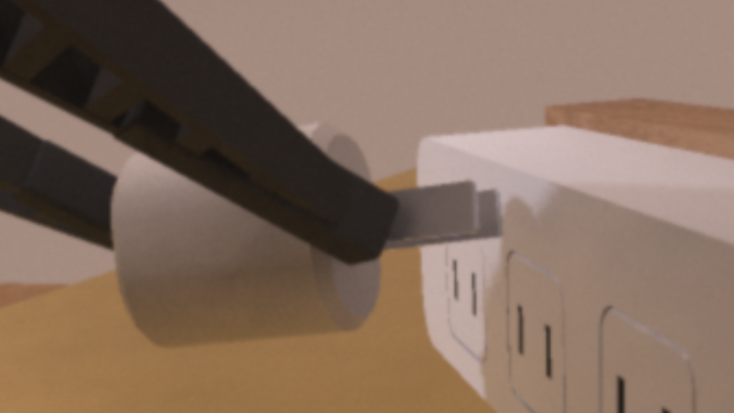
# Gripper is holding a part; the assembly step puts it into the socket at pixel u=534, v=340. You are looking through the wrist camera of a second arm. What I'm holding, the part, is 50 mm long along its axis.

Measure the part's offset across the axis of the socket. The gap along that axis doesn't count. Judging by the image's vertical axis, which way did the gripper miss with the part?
Up
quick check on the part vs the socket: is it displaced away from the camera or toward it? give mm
toward the camera, 2.3 mm
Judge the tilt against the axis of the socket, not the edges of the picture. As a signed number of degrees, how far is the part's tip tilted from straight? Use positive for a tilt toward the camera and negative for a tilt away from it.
+27.6°
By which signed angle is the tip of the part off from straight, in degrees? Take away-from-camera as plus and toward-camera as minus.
-27.6°
